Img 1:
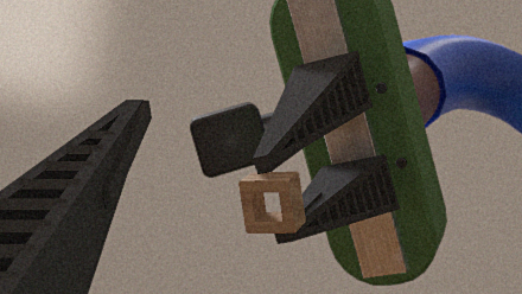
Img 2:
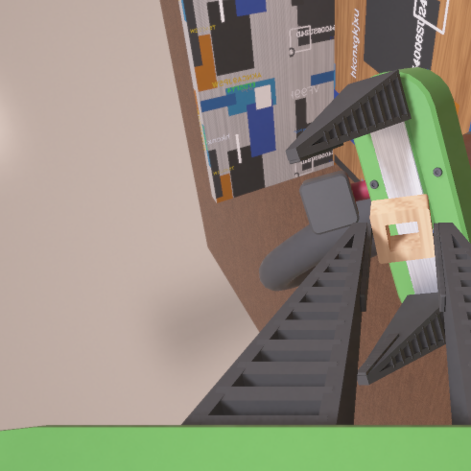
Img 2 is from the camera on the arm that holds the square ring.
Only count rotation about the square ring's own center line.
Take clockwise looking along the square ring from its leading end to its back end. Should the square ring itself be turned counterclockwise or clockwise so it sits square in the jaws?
counterclockwise
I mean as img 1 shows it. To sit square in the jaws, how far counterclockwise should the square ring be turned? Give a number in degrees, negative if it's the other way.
8
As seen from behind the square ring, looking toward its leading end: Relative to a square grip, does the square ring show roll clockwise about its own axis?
no
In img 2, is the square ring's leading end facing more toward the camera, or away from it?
away
